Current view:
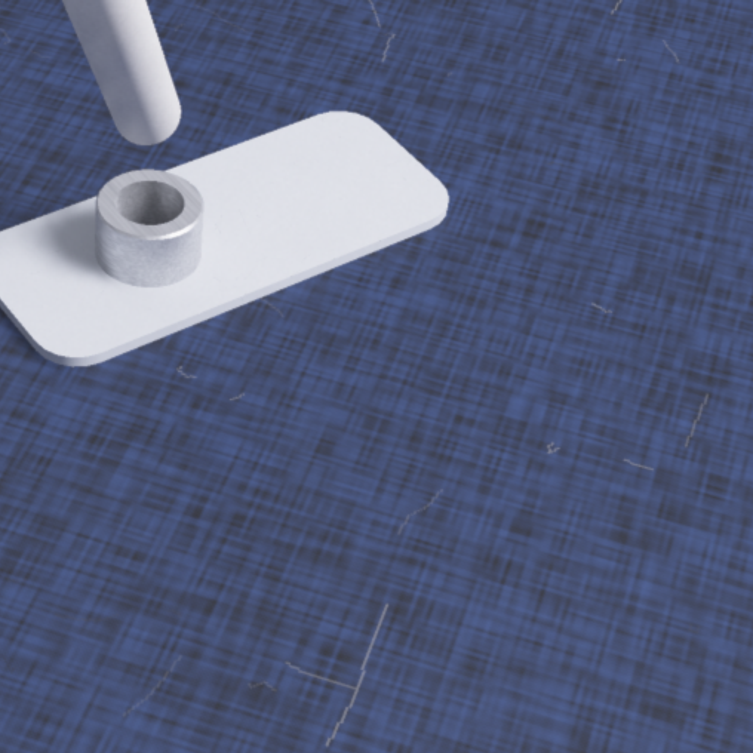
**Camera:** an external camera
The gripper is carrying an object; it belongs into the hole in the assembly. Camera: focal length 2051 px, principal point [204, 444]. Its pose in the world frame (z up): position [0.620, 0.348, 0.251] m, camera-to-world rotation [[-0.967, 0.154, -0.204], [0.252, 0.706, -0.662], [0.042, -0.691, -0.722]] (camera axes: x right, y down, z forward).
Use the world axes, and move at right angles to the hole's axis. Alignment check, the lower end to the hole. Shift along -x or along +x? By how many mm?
-x, 1 mm
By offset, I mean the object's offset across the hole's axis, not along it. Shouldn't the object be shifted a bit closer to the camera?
Yes
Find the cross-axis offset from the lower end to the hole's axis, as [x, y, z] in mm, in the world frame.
[-0.6, 1.3, 0.0]
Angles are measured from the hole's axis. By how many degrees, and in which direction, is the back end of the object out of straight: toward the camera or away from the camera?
33°, toward the camera
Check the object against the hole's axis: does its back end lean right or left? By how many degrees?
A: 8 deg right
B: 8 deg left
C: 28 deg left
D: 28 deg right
B
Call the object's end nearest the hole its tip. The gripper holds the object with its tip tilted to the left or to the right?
The tip is tilted to the right.
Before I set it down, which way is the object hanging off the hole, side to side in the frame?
Left
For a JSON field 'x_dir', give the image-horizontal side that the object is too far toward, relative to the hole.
left
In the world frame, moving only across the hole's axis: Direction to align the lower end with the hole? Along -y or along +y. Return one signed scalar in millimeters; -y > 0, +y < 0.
-1
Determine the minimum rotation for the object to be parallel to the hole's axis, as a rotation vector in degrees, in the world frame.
[29, -16, 0]
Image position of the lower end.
[147, 113]
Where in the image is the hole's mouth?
[149, 202]
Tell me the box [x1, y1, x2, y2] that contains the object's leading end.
[114, 81, 180, 145]
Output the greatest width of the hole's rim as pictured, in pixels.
70 px
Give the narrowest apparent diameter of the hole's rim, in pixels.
44 px
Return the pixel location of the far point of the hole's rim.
[150, 180]
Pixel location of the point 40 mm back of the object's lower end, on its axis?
[112, 22]
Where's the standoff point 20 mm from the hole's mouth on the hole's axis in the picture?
[152, 112]
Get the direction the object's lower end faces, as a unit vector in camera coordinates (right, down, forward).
[0.11, 0.19, 0.98]
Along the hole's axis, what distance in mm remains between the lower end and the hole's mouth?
19 mm
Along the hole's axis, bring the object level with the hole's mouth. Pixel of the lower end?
[144, 198]
